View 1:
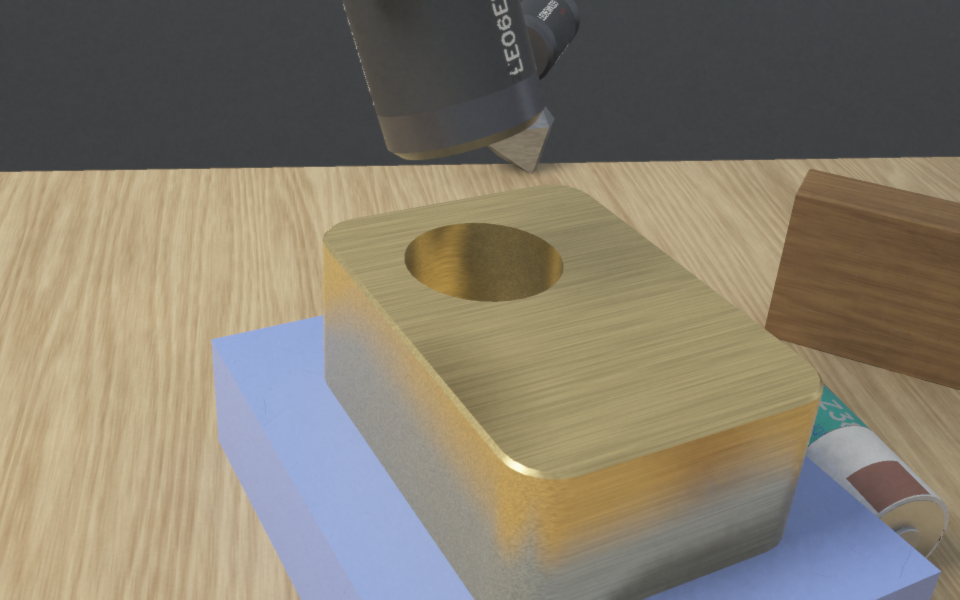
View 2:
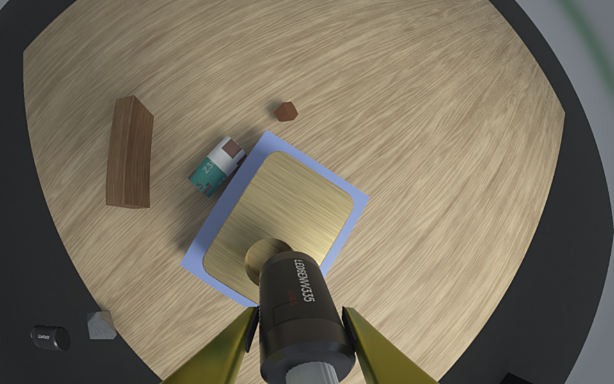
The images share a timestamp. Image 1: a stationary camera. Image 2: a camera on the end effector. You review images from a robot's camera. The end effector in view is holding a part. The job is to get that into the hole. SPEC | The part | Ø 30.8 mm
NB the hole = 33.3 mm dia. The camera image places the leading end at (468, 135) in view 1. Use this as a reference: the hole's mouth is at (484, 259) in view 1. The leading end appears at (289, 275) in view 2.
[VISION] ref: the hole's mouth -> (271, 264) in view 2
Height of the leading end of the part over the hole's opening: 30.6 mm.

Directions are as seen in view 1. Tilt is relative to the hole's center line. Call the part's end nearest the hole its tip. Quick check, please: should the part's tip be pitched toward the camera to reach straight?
No
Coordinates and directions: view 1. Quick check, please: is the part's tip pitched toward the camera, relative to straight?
Yes
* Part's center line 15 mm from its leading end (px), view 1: (447, 57)
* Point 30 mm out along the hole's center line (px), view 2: (272, 274)
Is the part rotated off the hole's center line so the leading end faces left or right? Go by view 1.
Right
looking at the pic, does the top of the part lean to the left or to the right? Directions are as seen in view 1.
left
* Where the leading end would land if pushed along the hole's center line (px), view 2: (284, 265)
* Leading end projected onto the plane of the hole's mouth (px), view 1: (459, 275)
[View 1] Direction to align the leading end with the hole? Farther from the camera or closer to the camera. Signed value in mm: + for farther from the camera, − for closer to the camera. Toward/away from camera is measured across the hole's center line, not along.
7.3
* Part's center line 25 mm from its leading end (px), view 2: (296, 307)
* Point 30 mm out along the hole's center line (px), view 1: (494, 125)
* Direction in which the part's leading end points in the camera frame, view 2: [-0.16, -0.25, 0.96]
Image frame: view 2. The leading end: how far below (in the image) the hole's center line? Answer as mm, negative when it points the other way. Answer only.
0.6
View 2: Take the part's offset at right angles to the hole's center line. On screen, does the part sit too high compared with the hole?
No
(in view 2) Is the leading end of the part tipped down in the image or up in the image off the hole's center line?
Up
